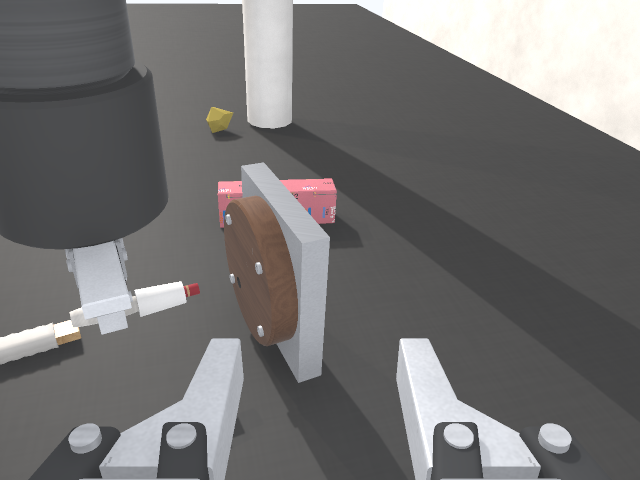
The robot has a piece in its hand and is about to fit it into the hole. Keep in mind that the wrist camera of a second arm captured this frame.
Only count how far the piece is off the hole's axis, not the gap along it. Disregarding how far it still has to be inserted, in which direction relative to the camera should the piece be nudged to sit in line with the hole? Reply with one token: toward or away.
away
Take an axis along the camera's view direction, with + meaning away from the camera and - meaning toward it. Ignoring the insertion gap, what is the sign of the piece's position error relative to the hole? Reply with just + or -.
-
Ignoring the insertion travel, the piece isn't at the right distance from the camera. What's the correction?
Move it farther from the camera.
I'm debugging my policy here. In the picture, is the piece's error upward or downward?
Upward
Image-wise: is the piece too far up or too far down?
Too far up
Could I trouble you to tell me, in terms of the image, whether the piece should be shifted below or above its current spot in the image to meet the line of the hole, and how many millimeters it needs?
Below, 2.1 mm
